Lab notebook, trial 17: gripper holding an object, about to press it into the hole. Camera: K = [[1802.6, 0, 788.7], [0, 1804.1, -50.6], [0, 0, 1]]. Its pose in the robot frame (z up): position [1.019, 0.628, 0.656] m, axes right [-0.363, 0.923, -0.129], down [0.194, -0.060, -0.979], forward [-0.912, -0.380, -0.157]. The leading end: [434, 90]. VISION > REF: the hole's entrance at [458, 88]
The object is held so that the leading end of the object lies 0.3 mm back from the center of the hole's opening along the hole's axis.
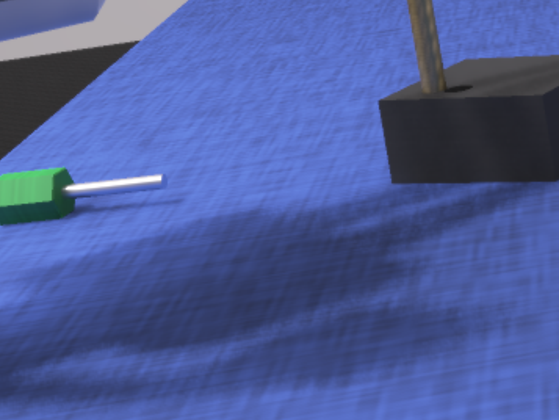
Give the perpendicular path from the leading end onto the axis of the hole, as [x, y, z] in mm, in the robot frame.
[-2.3, 7.8, 0.0]
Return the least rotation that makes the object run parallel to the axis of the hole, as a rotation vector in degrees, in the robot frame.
[-1, 2, 0]
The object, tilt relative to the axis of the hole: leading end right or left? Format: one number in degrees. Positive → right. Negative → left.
0.2
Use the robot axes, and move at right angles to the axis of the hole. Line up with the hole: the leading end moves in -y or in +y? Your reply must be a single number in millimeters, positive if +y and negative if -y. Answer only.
8
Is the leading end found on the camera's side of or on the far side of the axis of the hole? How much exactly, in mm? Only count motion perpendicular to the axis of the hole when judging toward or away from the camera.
Unclear from this view: probably between 7 mm to the camera's side and 4 mm to the far side. A closer look or another angle would help.
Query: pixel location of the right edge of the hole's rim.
[472, 86]
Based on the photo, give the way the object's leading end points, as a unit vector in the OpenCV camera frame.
[0.14, 0.98, 0.12]
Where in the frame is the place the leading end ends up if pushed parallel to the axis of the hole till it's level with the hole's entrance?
[434, 91]
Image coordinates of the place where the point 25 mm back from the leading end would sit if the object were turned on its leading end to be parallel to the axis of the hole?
[422, 17]
